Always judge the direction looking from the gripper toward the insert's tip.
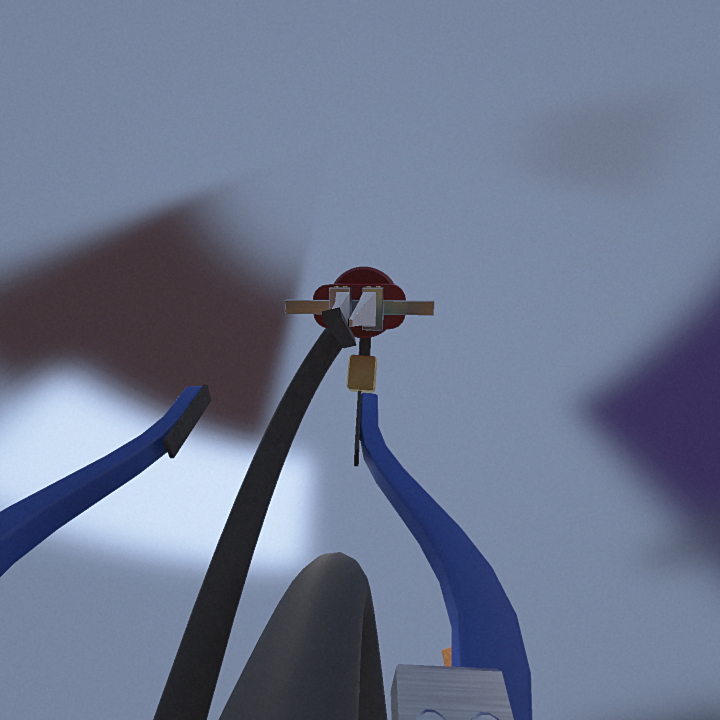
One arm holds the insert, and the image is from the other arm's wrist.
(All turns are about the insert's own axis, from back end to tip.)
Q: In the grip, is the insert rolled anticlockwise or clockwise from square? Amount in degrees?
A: Clockwise, 14°

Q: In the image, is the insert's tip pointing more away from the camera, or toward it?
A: Toward

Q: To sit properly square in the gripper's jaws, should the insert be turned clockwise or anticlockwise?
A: Anticlockwise
